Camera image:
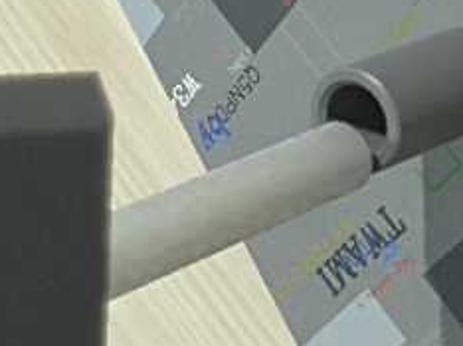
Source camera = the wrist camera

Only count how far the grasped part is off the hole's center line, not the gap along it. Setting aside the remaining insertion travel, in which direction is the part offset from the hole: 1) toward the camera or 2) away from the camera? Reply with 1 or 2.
2
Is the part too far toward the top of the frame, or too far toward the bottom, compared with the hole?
Too far toward the bottom
